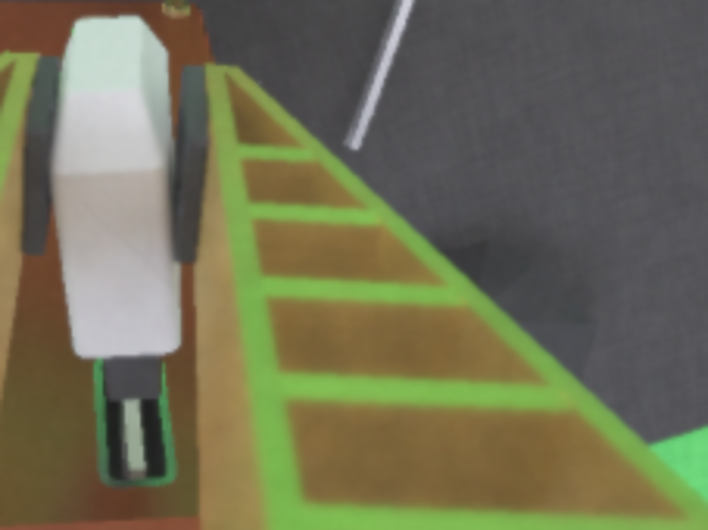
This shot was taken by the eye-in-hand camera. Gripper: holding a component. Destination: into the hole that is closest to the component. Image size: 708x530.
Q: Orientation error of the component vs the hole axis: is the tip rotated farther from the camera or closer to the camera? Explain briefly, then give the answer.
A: If it were straight, the component would be seen about 48° from end-on
It's seen about 46° from end-on
Its rear end leans 48 - 46 = 2° closer to the camera, so its tip points farther from the camera
So: Farther
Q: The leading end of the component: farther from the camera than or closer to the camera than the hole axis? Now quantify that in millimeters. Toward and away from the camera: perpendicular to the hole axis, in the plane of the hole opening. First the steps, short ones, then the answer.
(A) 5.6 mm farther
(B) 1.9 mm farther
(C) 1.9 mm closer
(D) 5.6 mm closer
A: Tip at (135, 341), hole at (133, 415)
Gap along the axis ≈ 10.0 mm
Pushed straight in, it lands at (132, 404)
Its miss has a component of 11.5 px farther from the camera
Scale that way ≈ 6.19 px/mm
Offset = 11.5 / 6.19 = 1.9 mm
So: B
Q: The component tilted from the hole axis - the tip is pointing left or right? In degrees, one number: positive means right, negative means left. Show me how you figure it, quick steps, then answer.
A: Tip at (135, 341)
30 mm back along its center line: (114, 128)
If it were straight, that would be at (146, 121)
The difference has a component of 31.9 px left
At about 9.67 px/mm, that's 31.9 / 9.67 = 3.3 mm
Its rear end leans asin(3.3 / 30) = 6° that way, so its tip points right
So: 6
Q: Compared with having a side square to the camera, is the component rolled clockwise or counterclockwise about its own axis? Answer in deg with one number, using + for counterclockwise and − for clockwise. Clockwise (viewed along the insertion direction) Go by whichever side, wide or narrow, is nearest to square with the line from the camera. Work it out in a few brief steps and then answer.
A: Across its tip, its midline runs from (110, 342) to (161, 339)
Square to the camera, that would run from (110, 344) to (161, 338)
So it's rolled about 5° clockwise
So: -5
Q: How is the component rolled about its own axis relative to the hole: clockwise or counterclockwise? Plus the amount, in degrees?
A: Clockwise, 5 deg
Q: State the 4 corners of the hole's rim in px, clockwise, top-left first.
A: (101, 360), (154, 359), (168, 478), (108, 480)
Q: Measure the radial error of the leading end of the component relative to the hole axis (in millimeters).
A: 1.9 mm
